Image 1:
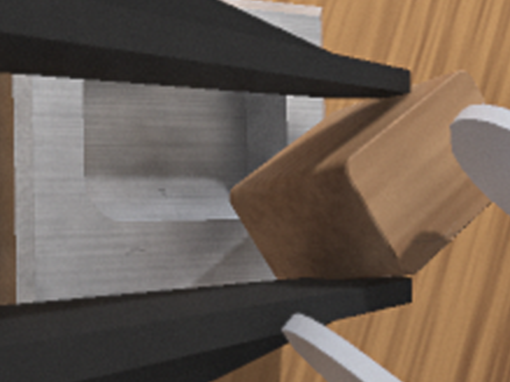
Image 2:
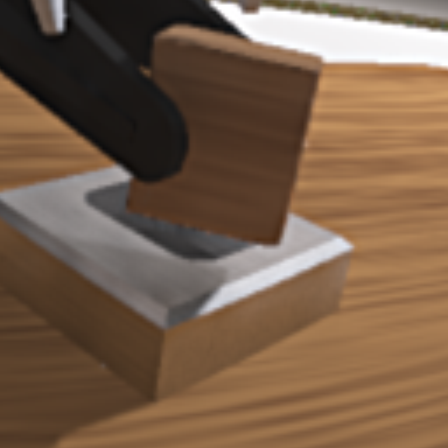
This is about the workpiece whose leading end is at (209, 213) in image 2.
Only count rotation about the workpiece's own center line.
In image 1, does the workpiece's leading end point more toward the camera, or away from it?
Away
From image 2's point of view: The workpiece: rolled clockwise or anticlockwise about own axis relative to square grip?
Anticlockwise
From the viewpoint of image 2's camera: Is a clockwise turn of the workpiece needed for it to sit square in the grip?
Yes
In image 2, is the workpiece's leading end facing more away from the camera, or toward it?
Away
